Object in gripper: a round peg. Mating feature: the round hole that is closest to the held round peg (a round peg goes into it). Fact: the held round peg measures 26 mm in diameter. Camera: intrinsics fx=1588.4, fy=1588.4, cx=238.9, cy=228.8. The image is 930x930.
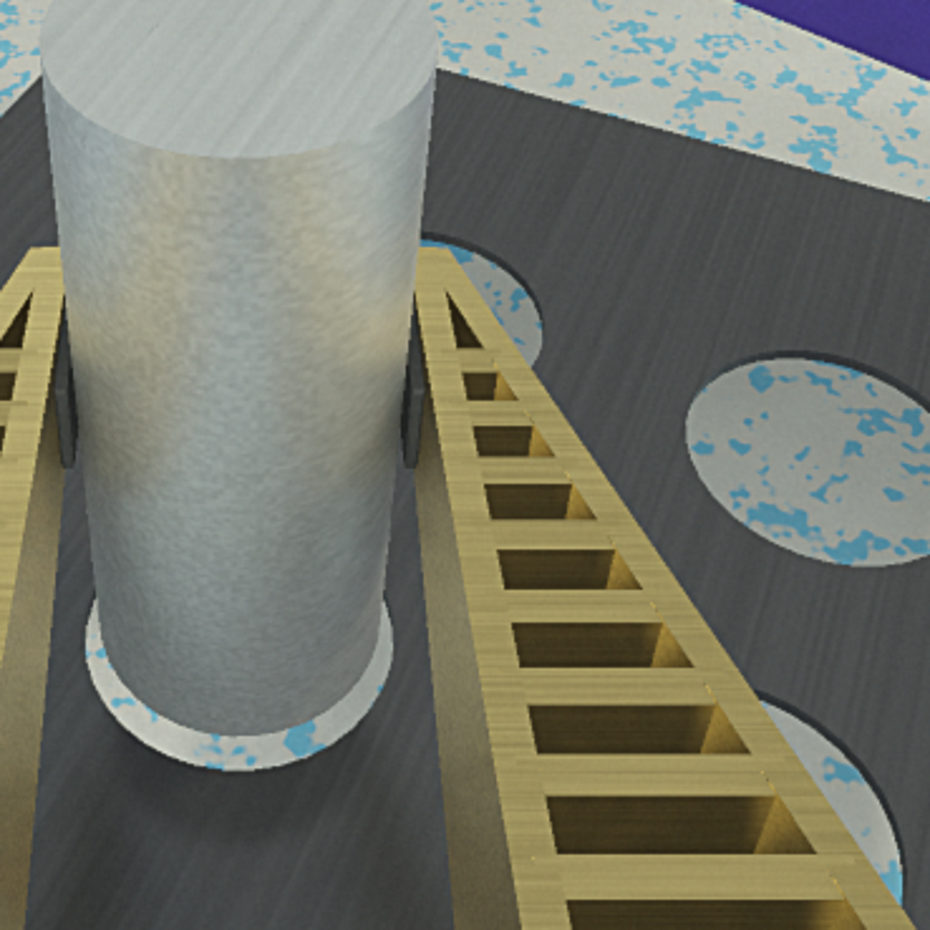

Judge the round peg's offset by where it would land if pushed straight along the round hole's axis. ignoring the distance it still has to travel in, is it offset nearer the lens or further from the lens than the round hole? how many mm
nearer the lens, 4.5 mm
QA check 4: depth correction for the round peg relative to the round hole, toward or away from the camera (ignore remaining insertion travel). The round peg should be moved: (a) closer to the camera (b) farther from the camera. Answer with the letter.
b
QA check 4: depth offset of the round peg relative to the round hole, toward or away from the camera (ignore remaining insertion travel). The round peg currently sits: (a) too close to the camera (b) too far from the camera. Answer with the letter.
a
